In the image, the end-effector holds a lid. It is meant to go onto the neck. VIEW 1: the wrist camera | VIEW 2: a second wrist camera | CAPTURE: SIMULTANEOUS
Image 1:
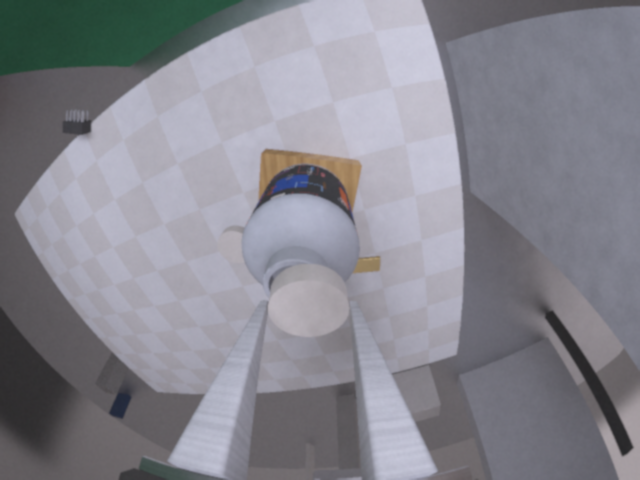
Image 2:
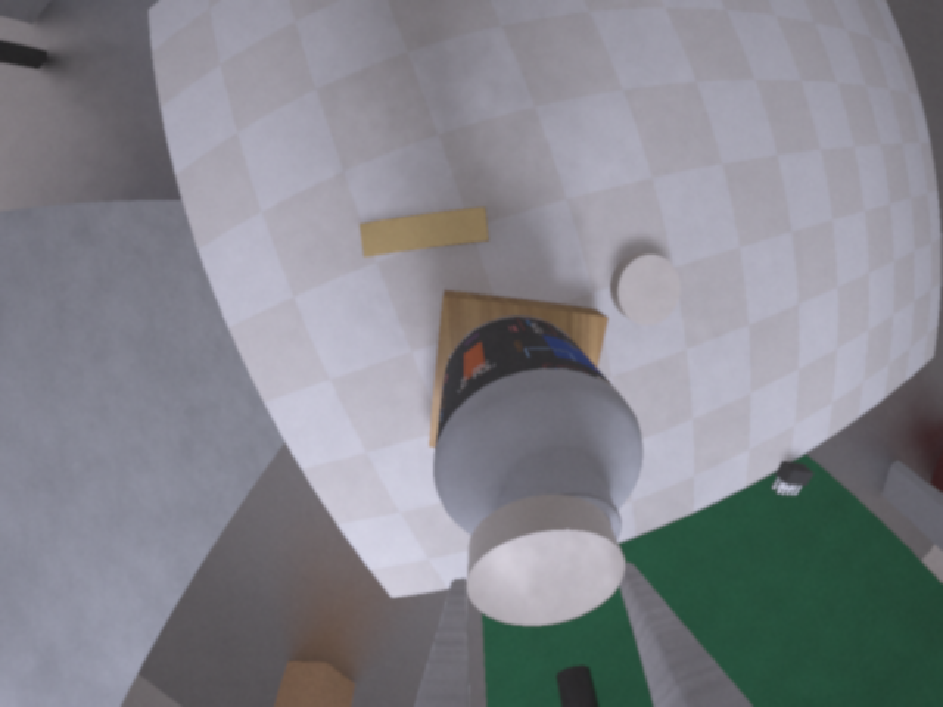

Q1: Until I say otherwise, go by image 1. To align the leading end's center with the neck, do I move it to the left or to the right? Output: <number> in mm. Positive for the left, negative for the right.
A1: +7.2
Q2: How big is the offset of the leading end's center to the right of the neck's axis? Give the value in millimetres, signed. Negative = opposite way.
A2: +7.2
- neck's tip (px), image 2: (562, 542)
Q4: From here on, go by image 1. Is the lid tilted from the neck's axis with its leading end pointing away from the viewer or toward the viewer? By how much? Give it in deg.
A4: 0 deg
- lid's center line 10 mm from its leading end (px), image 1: (308, 307)
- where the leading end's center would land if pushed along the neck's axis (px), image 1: (308, 290)
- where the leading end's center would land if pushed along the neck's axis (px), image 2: (539, 540)
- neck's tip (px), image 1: (295, 287)
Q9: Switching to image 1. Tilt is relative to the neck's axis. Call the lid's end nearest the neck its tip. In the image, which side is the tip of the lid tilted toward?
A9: Left
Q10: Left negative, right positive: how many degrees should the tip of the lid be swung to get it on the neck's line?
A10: 2°
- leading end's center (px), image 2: (541, 548)
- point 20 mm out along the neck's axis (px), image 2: (577, 595)
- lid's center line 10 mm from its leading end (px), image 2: (545, 575)
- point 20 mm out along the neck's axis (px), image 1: (292, 314)
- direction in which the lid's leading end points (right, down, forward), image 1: [-0.04, -0.51, 0.86]
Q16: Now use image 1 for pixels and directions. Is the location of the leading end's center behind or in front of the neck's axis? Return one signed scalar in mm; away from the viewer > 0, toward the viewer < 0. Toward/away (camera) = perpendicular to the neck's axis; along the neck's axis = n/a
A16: +0.9
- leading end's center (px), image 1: (308, 294)
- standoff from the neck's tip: 3.4 mm
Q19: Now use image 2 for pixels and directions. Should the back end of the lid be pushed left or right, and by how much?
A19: Right, 2°
